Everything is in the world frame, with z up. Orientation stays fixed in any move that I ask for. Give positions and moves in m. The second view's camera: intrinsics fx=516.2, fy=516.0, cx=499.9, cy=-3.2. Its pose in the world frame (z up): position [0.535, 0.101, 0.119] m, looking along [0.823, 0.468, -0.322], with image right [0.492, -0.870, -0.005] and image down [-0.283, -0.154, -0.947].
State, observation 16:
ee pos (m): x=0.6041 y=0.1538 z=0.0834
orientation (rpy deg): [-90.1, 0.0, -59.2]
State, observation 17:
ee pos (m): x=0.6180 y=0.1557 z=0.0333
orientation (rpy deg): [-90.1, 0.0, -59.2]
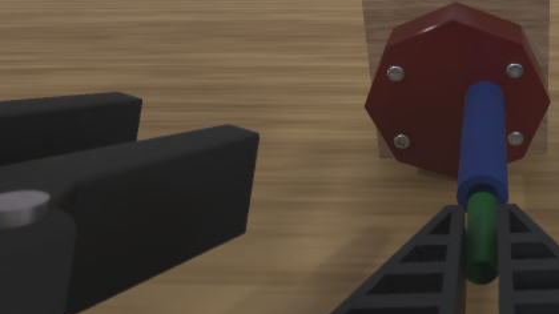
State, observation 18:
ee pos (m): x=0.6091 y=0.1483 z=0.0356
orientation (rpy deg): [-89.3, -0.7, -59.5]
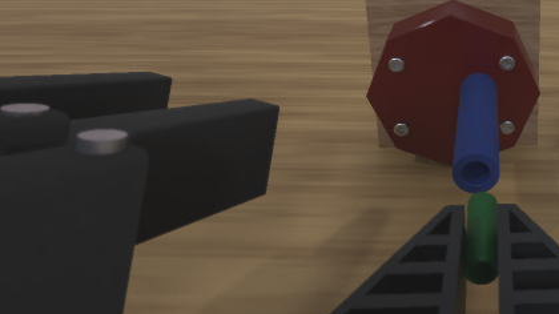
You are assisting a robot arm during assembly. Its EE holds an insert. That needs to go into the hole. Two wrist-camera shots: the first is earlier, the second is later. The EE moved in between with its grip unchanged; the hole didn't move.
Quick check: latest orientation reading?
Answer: [-89.3, -0.7, -59.5]

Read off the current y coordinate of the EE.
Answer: 0.1483 m

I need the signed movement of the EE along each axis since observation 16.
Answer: x=0.0050 y=-0.0055 z=-0.0478
